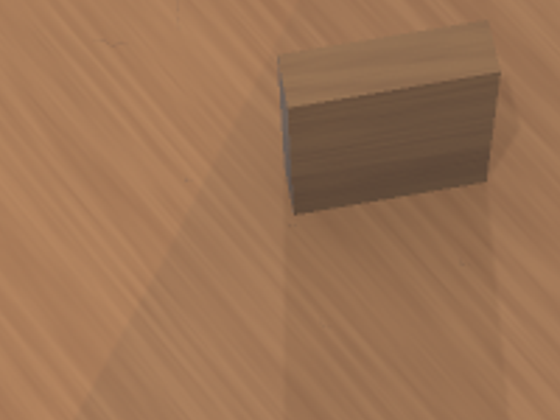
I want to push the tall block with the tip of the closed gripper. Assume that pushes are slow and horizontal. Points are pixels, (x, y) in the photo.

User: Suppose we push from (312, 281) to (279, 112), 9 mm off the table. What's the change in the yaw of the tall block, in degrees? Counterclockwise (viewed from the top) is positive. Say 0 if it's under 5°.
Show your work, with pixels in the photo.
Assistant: In the photo, it goes mostly up.
The center of mass is at (386, 121). Projected to the push's height, it's at (385, 162).
The push's line passes left of the center of mass.
Pushing up, left of the center of mass, turns it clockwise.
Answer: -48
